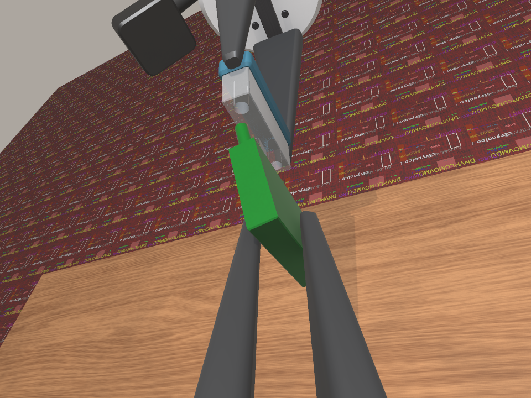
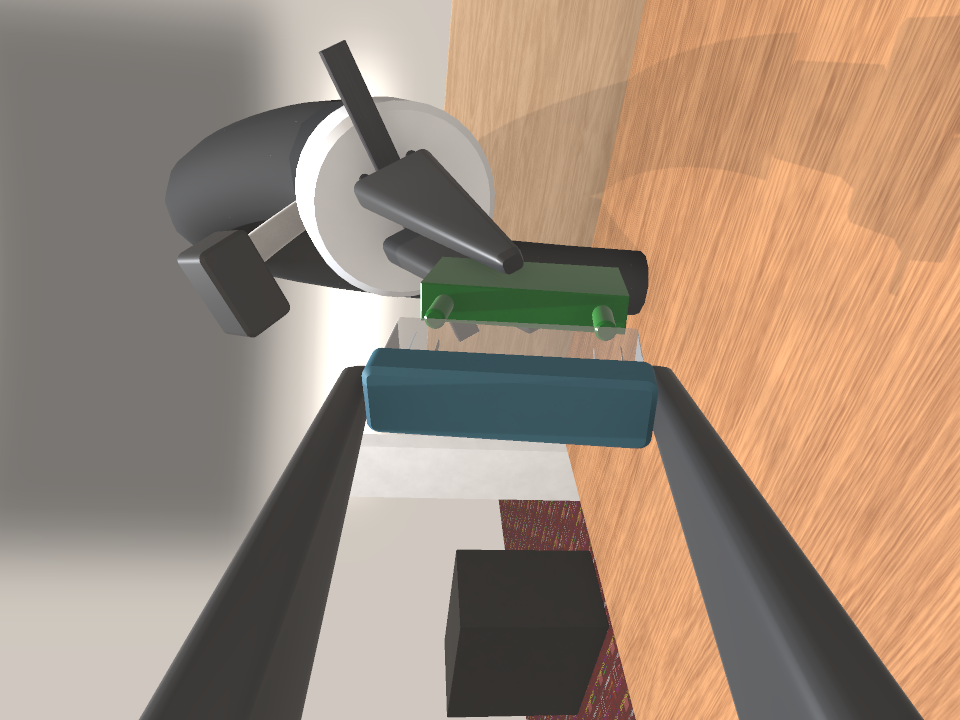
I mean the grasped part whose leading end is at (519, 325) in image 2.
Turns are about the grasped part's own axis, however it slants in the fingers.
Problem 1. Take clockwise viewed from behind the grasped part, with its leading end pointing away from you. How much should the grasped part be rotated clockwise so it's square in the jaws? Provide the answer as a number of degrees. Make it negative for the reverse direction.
23
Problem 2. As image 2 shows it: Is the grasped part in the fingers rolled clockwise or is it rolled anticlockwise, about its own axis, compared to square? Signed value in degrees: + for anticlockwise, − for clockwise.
-23
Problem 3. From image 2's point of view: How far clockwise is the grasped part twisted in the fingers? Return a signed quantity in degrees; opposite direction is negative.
23
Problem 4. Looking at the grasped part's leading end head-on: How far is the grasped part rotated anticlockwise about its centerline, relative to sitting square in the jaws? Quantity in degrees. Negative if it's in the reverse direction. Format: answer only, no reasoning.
-23
